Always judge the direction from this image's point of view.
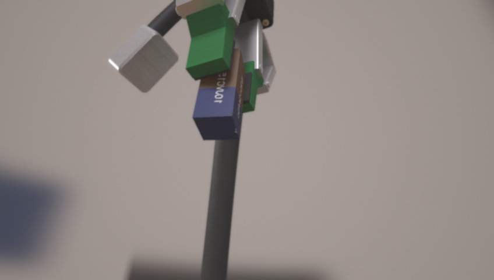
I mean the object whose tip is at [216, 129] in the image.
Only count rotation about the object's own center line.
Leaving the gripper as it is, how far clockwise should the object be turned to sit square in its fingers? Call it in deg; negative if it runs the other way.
-14.6
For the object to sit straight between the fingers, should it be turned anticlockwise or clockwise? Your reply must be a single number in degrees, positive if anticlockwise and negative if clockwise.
+14.6
